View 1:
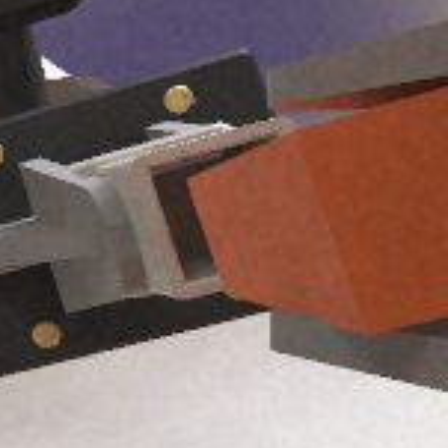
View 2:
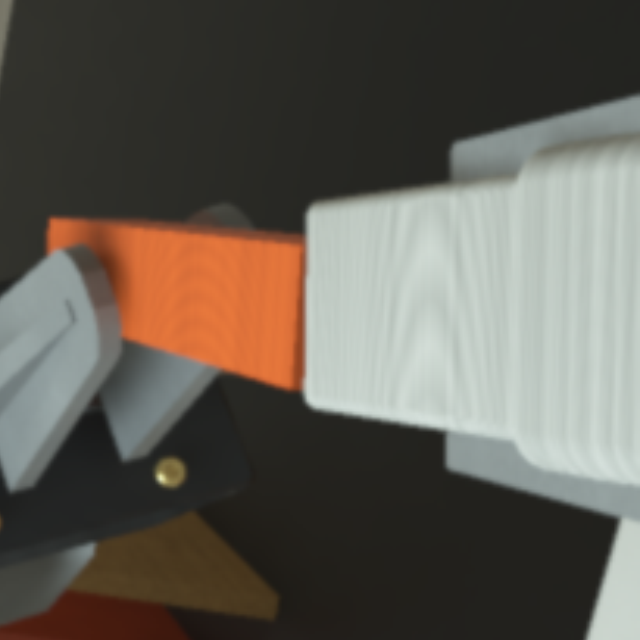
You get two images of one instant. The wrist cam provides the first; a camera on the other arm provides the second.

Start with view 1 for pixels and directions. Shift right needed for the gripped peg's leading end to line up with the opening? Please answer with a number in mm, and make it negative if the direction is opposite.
-2

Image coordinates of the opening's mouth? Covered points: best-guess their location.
(232, 209)

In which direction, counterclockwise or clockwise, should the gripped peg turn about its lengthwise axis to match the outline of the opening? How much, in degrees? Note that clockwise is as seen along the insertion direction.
0 degrees

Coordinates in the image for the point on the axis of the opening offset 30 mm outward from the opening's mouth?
(308, 206)

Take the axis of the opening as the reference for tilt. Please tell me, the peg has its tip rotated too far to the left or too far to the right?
Too far to the right.

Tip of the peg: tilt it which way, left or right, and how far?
6° to the left

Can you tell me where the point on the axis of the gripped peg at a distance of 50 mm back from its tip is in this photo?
(377, 207)

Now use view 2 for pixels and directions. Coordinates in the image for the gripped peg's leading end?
(366, 319)

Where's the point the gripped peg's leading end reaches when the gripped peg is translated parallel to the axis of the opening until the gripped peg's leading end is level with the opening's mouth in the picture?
(429, 320)

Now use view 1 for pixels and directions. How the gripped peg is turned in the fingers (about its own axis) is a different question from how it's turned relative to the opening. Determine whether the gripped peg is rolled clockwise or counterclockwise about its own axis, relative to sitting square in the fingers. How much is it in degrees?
counterclockwise, 16 degrees

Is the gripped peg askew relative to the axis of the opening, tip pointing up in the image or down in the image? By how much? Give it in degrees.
down, 1 degree

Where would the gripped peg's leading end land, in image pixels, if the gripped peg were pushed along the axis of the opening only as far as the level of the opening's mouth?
(248, 219)

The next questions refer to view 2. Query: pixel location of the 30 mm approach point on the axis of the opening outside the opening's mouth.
(257, 304)

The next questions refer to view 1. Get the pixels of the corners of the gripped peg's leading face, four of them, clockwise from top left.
(185, 179), (320, 141), (363, 260), (225, 294)

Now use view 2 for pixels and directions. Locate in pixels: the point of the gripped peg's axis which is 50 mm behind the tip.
(150, 277)

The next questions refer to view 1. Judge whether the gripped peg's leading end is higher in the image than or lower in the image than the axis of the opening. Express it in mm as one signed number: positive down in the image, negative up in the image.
1

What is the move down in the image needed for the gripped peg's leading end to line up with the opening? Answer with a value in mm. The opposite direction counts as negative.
-1

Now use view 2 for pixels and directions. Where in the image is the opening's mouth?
(410, 305)

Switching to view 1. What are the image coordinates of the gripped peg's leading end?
(272, 218)
